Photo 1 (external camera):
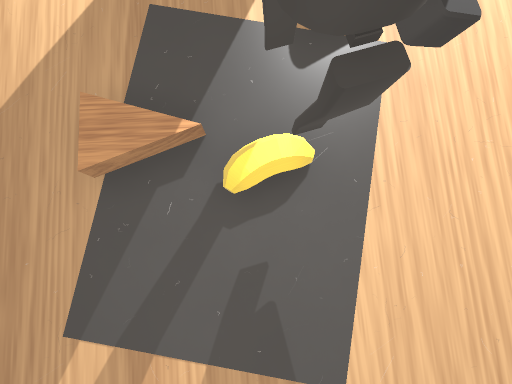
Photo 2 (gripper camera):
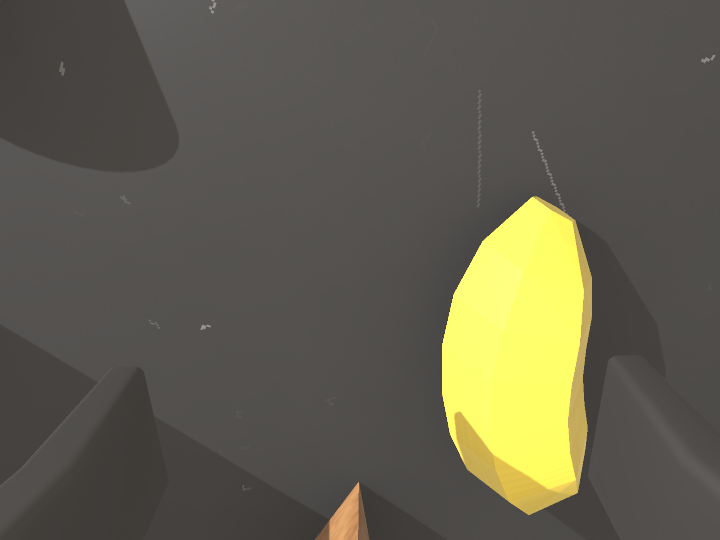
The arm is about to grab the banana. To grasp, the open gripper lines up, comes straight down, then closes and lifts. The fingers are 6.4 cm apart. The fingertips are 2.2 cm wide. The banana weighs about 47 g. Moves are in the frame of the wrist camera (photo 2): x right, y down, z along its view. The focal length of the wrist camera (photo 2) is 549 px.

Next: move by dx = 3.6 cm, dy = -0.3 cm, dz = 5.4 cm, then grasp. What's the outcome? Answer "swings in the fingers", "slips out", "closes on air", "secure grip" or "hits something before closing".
secure grip

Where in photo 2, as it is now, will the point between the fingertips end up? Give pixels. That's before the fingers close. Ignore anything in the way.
[516, 349]

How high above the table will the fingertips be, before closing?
1.3 cm

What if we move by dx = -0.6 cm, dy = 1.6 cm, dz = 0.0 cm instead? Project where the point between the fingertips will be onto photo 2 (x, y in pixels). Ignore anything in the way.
[337, 533]

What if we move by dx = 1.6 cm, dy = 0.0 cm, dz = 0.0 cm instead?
[485, 425]

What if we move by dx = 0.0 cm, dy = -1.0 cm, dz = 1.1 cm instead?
[373, 344]

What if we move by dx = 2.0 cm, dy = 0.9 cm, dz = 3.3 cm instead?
[469, 425]
